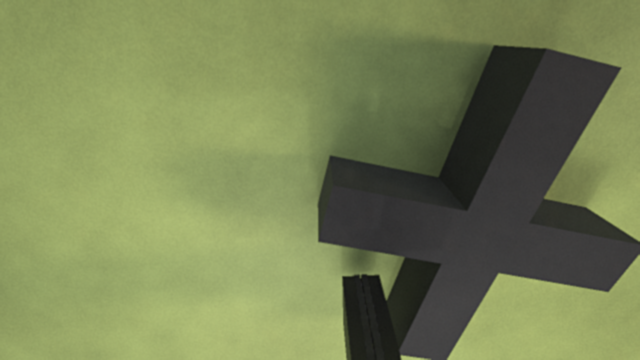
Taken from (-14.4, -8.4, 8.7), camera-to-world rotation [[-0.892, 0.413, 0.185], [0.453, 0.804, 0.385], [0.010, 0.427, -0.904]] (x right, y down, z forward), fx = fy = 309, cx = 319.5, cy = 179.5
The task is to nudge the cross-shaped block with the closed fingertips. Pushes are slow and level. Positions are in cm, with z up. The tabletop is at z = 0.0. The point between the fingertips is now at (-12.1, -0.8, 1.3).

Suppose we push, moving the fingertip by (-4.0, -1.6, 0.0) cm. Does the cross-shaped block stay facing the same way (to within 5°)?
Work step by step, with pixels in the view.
The push goes from (360, 298) to (467, 211).
In the view, it goes mostly right.
The center of mass is at (466, 222). Projected to the push's height, it's at (471, 228).
The push's line passes above the center of mass.
Pushing right, above the center of mass, turns it clockwise.
Answer: No.

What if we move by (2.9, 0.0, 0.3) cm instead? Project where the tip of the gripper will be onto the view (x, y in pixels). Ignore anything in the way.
(281, 335)

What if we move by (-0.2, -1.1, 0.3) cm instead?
(351, 279)
